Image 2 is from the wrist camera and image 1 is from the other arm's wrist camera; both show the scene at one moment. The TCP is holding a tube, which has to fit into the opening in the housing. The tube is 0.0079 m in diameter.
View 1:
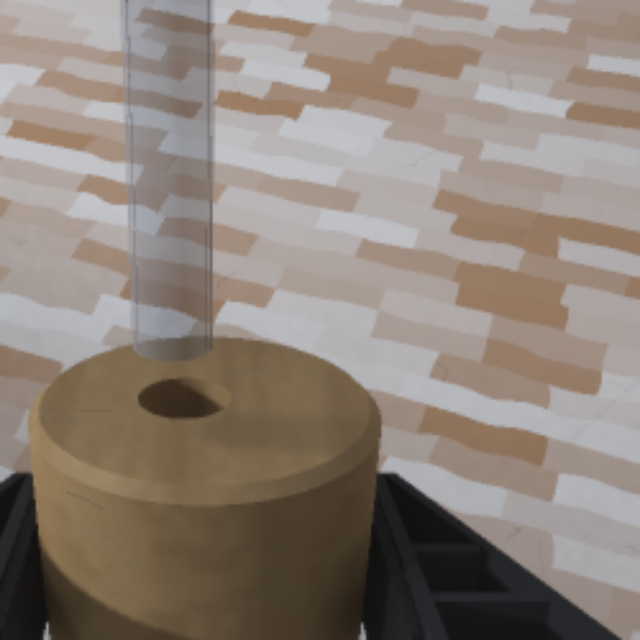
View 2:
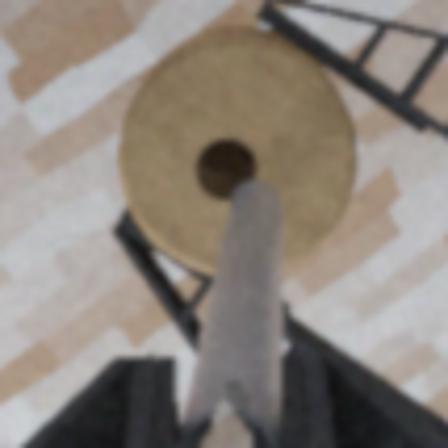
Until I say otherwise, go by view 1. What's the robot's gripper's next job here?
Shift the tube 1.1 mm to the right and 6.3 mm further from the camera. Then slide it straight in.
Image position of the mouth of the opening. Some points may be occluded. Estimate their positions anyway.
(184, 397)
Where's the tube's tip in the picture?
(172, 346)
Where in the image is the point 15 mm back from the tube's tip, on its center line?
(170, 194)
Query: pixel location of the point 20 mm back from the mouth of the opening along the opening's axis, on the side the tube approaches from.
(182, 217)
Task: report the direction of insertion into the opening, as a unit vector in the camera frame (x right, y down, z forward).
[0.00, 0.87, 0.50]
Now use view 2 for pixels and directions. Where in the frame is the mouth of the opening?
(226, 169)
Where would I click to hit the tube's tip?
(256, 205)
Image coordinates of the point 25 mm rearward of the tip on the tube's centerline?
(253, 231)
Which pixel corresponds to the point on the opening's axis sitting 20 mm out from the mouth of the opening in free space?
(225, 188)
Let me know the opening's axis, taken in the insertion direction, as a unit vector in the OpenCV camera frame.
[0.01, -0.26, 0.97]
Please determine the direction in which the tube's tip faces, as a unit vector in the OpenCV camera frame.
[0.03, -0.24, 0.97]
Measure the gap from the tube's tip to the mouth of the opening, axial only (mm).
8.8 mm
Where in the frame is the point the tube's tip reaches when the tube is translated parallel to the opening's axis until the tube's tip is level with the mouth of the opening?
(256, 196)
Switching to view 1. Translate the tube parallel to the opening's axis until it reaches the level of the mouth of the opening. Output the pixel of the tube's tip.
(174, 424)
